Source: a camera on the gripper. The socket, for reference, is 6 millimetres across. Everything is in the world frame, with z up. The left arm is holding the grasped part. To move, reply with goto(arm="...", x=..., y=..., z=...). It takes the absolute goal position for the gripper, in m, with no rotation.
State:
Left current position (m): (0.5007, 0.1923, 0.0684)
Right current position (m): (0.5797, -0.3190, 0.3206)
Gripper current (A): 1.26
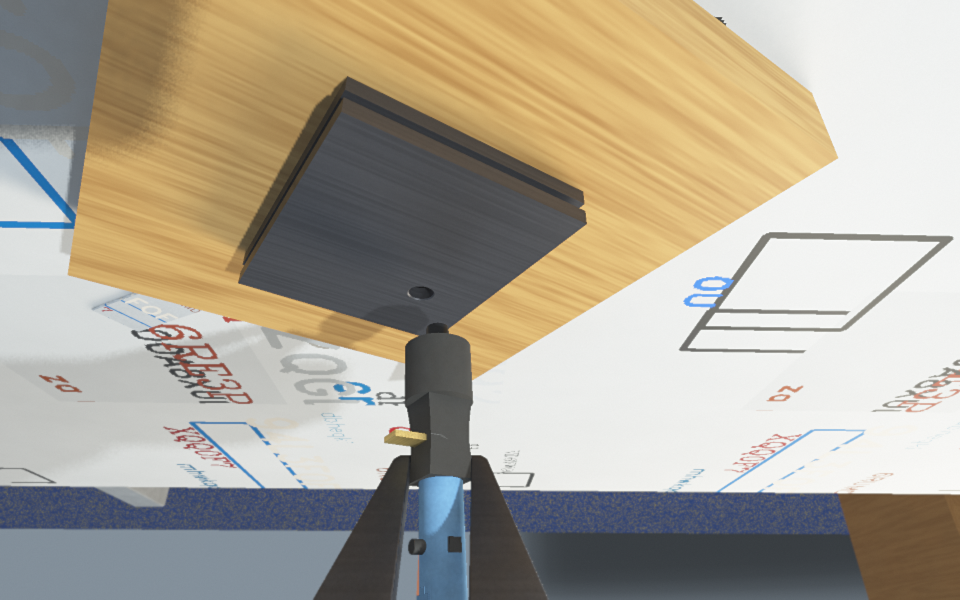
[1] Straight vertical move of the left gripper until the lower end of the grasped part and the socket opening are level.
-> goto(arm="left", x=0.5007, y=0.1923, z=0.0588)
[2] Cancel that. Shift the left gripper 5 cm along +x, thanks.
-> goto(arm="left", x=0.5507, y=0.1923, z=0.0684)
